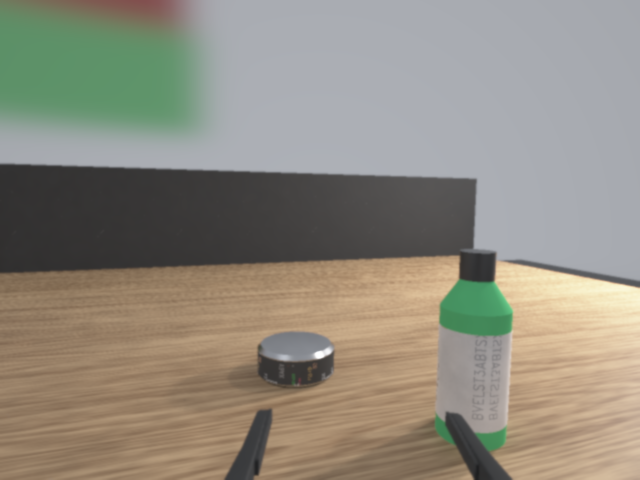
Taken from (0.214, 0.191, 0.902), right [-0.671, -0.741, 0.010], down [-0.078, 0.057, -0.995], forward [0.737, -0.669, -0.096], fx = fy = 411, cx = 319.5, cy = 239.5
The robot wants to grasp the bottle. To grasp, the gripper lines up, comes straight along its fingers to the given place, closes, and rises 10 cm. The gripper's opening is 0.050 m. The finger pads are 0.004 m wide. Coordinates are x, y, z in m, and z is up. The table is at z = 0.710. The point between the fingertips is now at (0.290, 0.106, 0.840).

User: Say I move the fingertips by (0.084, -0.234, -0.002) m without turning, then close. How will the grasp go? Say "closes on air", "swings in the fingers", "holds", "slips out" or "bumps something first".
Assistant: holds
